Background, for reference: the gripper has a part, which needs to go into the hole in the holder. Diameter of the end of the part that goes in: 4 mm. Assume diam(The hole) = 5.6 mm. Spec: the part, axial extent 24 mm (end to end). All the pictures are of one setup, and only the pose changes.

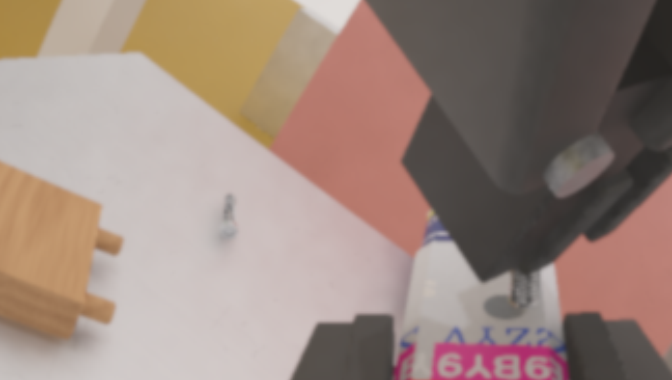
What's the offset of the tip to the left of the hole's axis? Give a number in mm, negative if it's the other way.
-2.2
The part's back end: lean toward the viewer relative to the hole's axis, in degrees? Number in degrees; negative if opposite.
-1
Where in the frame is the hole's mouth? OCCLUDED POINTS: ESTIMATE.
(505, 306)
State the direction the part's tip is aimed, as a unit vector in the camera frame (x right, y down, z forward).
[0.01, 0.91, 0.41]

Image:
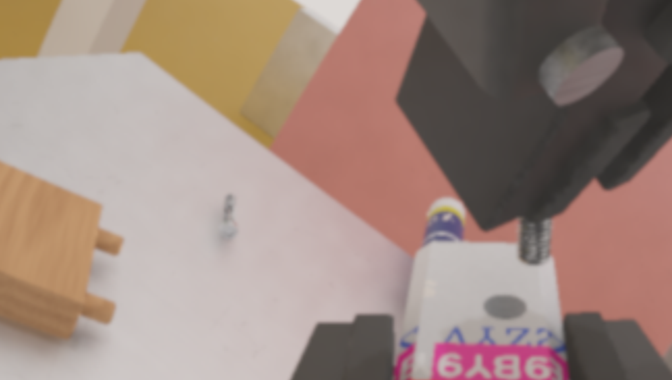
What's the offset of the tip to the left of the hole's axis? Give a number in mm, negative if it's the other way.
-3.0
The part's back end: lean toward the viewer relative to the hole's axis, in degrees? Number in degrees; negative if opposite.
1
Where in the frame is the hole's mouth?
(505, 306)
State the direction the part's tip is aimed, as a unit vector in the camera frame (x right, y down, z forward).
[0.03, 0.90, 0.43]

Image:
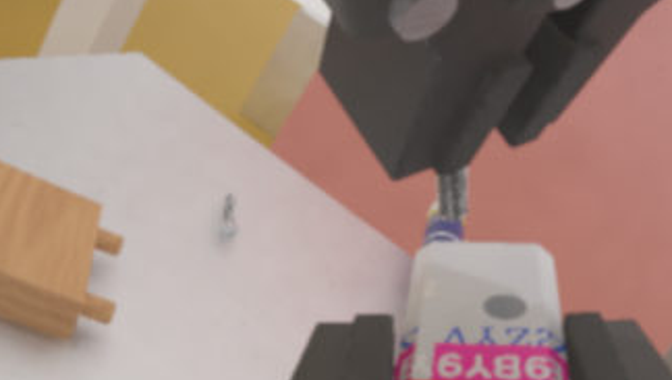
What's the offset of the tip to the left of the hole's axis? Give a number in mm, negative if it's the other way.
7.0
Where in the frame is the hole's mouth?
(505, 306)
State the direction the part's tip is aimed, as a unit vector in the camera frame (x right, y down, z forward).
[0.04, 0.91, 0.42]

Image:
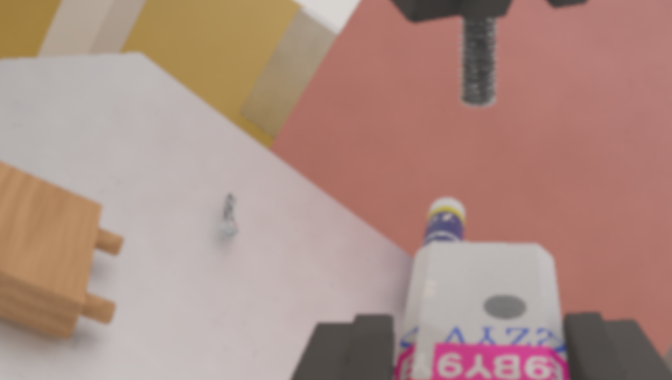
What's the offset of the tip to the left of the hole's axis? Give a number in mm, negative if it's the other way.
4.0
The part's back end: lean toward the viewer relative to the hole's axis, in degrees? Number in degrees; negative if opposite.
0
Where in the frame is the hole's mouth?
(505, 306)
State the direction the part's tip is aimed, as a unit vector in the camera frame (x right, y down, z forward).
[0.01, 0.91, 0.42]

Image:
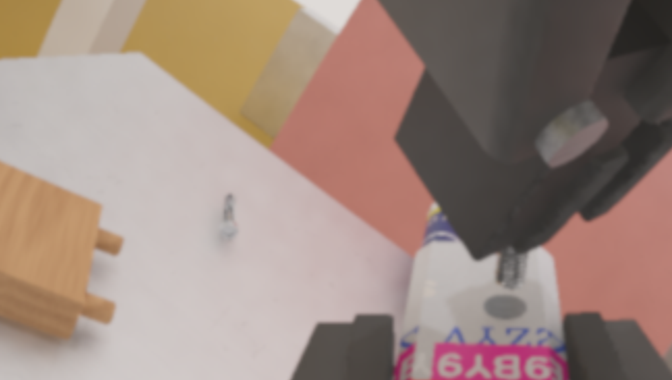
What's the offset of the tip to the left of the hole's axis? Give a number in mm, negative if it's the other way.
-0.3
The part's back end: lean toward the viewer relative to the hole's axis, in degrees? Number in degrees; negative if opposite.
1
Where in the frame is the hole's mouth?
(505, 306)
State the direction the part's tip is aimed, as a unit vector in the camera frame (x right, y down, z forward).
[-0.05, 0.90, 0.44]
